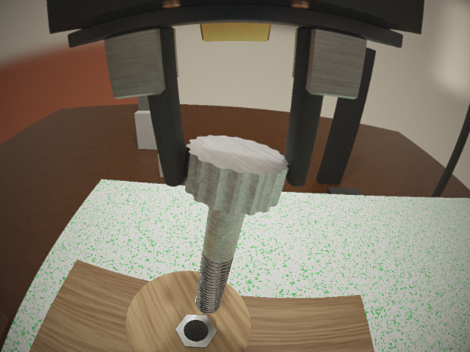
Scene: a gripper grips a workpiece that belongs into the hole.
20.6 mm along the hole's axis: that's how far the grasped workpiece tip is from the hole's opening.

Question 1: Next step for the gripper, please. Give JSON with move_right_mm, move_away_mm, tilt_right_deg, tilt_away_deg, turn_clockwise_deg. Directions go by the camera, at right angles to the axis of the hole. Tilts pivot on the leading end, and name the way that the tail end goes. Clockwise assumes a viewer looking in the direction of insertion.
{"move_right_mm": -12.5, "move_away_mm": -15.3, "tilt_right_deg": -8, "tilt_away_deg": -6, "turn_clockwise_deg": 0}
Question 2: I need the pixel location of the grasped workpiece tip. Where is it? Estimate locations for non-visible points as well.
x=207, y=304
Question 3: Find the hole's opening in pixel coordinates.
x=195, y=330
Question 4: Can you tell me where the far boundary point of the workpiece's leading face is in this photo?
x=206, y=295
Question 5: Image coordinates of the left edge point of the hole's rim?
x=183, y=331
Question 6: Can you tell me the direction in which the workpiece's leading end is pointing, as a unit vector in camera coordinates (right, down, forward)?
[-0.18, 0.89, 0.42]
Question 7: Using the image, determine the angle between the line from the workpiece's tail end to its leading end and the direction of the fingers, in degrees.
16°
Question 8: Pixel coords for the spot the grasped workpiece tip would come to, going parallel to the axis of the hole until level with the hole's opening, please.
x=208, y=313
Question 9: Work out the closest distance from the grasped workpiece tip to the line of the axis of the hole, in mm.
20 mm
